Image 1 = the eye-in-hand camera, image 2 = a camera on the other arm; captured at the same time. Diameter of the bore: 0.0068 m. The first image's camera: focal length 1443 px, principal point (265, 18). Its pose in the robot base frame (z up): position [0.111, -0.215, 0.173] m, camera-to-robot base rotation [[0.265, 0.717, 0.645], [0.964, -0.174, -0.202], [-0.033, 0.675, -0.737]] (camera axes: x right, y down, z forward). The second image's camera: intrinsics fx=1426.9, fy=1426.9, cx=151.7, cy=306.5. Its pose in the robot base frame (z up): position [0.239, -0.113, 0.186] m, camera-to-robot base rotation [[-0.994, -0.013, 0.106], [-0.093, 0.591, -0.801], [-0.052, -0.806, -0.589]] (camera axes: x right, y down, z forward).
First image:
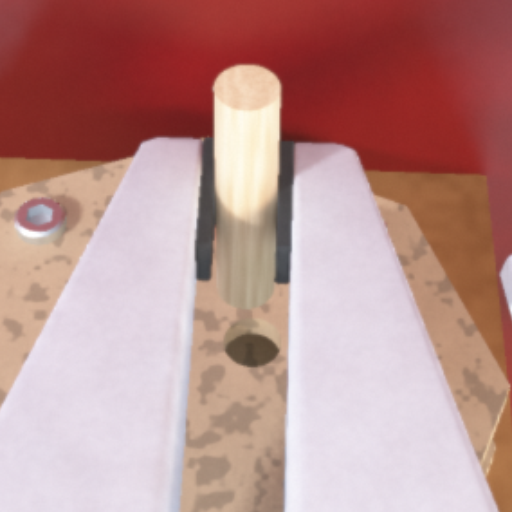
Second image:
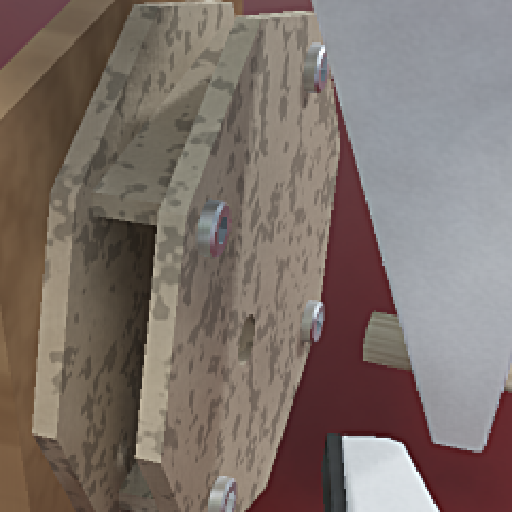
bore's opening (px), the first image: (252, 342)
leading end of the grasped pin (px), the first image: (245, 285)
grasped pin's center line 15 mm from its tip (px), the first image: (246, 190)
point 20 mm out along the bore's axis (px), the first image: (254, 232)
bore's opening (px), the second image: (246, 340)
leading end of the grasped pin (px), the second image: (369, 336)
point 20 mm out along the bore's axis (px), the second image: (401, 370)
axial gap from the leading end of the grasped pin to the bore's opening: 15.7 mm
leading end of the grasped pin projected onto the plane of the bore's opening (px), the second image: (248, 313)
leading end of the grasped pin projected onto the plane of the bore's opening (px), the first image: (244, 369)

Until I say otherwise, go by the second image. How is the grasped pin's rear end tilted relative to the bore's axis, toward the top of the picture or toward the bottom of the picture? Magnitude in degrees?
1° down

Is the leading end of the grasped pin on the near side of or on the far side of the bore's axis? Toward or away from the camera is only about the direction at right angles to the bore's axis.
near side

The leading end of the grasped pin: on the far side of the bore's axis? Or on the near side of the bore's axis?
near side

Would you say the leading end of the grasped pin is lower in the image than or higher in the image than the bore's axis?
higher

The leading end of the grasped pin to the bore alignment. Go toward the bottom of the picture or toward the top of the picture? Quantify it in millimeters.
3.4 mm down
